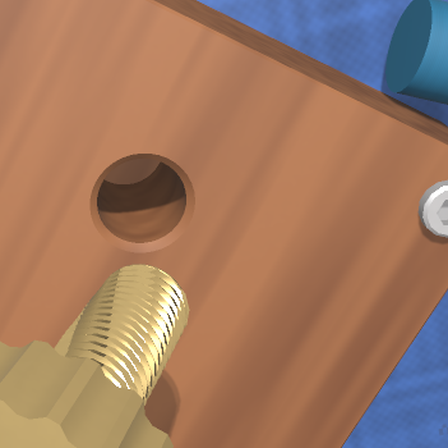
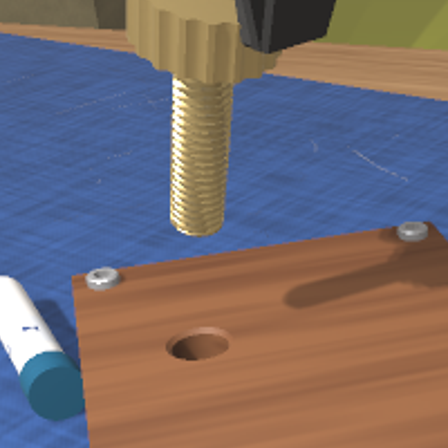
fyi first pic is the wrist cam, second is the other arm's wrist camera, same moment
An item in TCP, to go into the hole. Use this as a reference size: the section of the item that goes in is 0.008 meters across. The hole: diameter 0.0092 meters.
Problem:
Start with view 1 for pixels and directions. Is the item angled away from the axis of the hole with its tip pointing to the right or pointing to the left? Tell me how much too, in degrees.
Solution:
19° right
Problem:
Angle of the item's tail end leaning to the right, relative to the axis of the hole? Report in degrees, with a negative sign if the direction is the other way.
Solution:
-19
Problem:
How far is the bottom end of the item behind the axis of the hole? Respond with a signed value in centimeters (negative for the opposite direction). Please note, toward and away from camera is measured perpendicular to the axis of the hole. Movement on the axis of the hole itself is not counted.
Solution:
0.13
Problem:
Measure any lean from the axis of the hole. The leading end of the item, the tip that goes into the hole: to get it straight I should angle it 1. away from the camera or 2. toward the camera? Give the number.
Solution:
2
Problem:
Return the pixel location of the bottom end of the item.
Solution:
(144,305)
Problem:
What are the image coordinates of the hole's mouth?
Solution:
(142,203)
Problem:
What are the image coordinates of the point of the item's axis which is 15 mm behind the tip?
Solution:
(94,383)
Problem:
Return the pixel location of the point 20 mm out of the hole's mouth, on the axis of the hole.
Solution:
(167,282)
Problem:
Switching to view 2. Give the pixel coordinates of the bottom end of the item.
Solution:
(196,220)
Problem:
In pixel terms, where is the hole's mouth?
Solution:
(199,343)
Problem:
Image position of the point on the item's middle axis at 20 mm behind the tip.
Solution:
(202,99)
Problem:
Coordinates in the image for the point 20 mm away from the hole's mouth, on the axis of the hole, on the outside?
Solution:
(179,224)
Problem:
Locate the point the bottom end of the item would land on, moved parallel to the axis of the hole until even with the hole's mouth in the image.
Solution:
(216,343)
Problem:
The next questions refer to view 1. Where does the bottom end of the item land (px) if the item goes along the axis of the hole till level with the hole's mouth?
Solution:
(122,221)
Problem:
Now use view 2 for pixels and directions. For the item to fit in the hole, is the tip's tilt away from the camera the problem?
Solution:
Yes
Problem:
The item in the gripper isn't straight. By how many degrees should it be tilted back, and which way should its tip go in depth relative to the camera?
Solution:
18°, tip toward the camera
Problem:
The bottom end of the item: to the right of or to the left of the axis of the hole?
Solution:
Right
